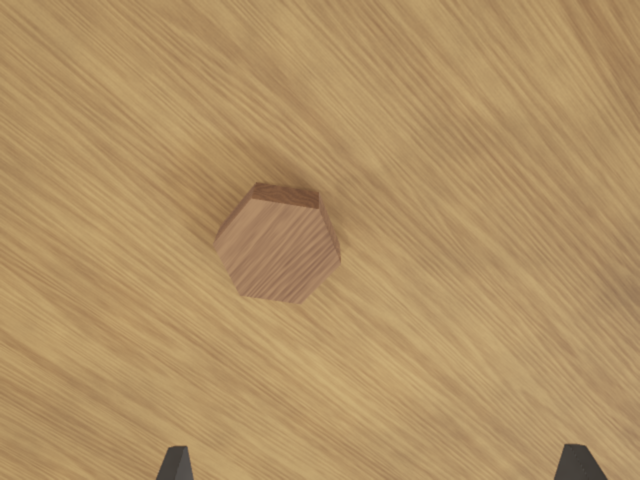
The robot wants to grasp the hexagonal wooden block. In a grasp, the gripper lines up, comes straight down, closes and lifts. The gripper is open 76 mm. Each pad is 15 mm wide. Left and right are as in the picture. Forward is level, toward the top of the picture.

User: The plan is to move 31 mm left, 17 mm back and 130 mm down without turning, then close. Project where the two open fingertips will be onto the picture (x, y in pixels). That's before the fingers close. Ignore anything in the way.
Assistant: (191, 241) and (361, 240)

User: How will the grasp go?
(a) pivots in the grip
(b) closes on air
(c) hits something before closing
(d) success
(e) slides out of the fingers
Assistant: d
